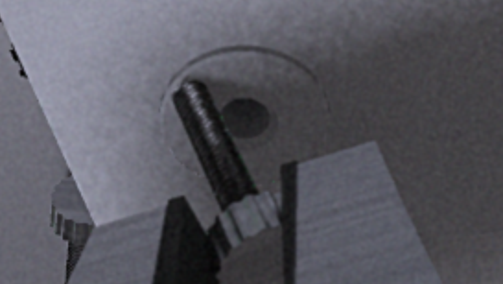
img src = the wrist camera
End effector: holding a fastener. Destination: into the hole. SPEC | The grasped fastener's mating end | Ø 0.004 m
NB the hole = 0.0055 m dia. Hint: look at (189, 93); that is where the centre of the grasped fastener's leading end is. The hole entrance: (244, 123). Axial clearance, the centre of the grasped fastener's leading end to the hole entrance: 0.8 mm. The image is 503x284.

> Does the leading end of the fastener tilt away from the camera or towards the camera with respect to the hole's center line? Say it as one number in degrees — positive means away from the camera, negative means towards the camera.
-5

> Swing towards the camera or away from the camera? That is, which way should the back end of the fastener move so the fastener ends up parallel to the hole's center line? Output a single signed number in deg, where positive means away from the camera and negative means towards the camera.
-5

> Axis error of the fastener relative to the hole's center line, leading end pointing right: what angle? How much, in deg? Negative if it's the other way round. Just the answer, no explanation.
-21

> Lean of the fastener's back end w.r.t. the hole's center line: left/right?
right

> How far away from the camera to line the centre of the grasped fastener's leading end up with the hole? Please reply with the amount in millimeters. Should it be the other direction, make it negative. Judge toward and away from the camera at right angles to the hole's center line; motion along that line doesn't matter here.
+4

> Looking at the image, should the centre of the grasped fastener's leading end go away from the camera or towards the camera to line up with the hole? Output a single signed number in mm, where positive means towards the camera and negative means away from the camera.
-4
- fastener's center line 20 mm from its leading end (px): (257, 237)
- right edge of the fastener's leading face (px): (207, 89)
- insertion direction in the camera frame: [0.00, -0.50, 0.87]
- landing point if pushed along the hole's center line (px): (189, 88)
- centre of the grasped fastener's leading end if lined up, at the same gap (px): (244, 128)
